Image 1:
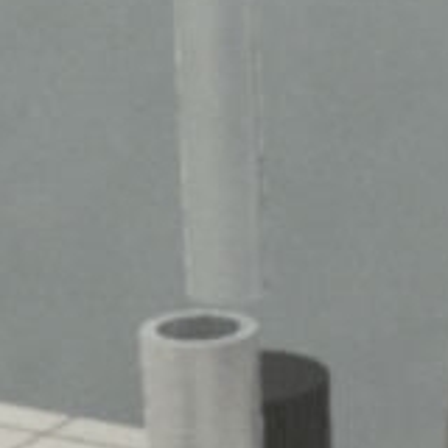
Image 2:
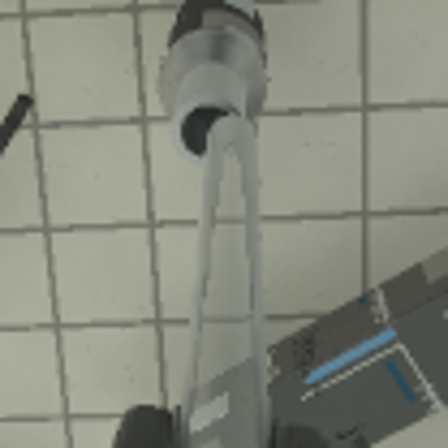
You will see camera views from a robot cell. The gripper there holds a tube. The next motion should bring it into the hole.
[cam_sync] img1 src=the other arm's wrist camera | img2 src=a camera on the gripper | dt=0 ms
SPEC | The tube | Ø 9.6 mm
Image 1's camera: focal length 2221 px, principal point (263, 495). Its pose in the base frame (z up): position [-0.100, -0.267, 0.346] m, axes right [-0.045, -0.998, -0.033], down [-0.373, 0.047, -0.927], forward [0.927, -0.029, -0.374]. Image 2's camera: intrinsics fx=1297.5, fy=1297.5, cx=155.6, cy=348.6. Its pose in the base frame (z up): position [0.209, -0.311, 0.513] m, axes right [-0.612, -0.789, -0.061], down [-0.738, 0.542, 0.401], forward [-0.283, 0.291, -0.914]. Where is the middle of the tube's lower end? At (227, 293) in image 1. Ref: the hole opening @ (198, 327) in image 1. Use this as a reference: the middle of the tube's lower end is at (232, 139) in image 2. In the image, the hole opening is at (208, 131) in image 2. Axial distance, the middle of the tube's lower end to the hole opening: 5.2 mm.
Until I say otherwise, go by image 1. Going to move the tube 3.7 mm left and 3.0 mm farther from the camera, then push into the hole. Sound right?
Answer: Yes. It's already straight, so go ahead.
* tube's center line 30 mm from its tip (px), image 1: (217, 45)
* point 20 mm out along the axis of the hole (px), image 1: (191, 169)
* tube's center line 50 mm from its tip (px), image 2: (230, 220)
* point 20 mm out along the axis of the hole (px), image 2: (205, 159)
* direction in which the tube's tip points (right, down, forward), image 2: [0.06, -0.40, 0.91]
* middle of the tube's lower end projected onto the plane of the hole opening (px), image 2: (232, 132)
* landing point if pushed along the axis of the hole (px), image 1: (229, 334)
